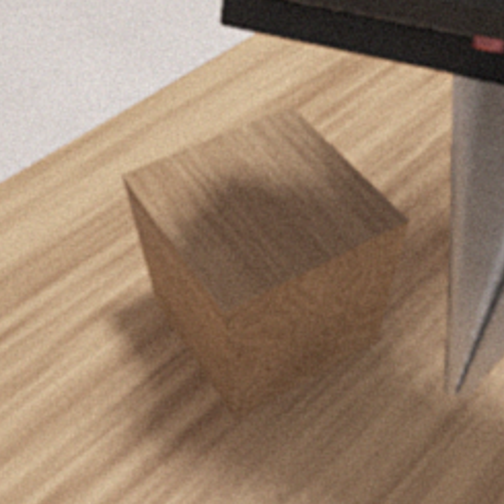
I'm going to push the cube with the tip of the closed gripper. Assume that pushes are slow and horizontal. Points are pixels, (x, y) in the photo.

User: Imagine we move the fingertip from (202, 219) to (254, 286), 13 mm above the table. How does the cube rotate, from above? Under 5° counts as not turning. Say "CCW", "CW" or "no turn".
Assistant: no turn
